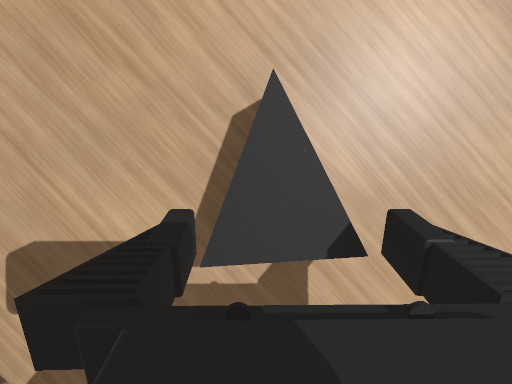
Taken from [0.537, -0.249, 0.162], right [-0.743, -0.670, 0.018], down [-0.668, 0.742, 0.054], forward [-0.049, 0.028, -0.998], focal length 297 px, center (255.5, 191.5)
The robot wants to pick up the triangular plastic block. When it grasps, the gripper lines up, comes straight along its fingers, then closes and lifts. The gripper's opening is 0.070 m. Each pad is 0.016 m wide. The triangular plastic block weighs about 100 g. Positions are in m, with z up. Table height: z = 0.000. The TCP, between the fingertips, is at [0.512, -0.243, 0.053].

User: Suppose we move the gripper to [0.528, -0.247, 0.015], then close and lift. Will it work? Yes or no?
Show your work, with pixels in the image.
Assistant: Open fingertips: [192, 190] and [333, 190]
Their height above the table: 0.015 m
Way in: a finger hits the triangular plastic block at [355, 230].
Answer: No

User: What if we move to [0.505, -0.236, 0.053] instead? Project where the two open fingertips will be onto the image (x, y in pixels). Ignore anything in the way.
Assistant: [198, 259] and [385, 258]

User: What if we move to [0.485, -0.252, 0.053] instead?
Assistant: [266, 264] and [451, 263]
